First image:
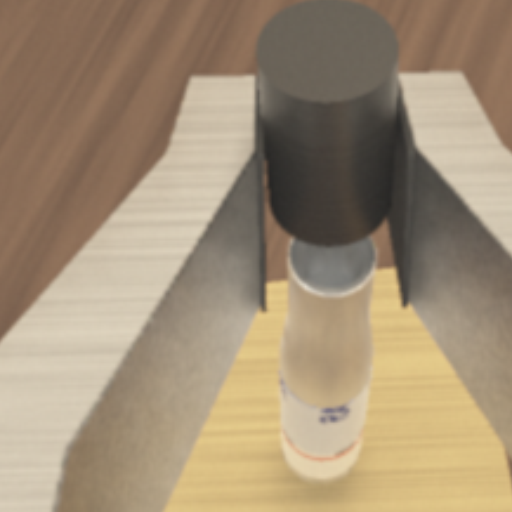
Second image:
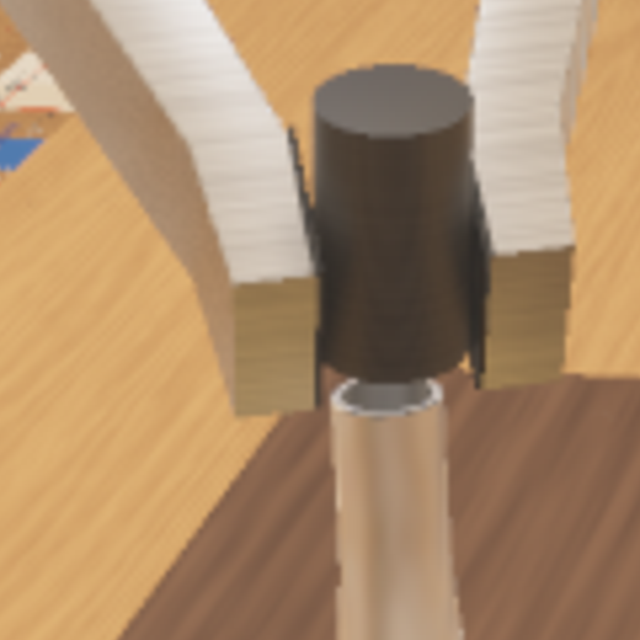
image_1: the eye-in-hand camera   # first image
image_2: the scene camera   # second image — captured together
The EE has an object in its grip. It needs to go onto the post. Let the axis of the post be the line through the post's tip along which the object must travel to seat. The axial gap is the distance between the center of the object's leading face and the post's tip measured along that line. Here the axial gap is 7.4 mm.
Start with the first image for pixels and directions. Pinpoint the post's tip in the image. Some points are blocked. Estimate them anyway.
x=332, y=254
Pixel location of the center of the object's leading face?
x=330, y=196
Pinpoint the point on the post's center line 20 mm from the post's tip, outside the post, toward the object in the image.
x=336, y=185
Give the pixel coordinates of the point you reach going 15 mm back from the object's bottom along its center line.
x=328, y=126
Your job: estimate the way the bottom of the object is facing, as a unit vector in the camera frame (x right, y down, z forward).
[0.02, 0.64, 0.77]
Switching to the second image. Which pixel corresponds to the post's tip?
x=386, y=393
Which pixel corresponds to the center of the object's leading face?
x=392, y=347
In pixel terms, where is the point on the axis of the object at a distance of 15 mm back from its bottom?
x=392, y=223
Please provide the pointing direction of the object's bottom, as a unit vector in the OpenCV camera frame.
[0.03, 0.83, 0.55]
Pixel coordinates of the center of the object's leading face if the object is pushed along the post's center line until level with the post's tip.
x=395, y=410
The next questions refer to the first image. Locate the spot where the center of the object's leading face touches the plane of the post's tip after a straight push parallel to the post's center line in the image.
x=329, y=221
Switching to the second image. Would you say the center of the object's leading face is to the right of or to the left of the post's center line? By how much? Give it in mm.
0.9 mm right
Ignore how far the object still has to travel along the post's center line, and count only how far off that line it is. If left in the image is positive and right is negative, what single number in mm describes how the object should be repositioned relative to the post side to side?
+0.9 mm
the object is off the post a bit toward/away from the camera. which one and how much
toward, 5.0 mm
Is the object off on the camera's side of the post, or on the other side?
the camera's side
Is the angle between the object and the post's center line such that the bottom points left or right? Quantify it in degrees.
3° left
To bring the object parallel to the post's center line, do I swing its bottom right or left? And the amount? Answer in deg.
3° right
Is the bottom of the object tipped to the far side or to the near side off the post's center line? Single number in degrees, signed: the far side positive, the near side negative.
8
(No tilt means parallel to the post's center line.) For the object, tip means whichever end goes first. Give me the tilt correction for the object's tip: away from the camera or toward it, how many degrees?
Toward the camera, 8°
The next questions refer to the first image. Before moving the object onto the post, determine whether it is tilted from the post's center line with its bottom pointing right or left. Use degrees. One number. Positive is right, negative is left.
2
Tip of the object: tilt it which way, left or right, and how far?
2° to the left
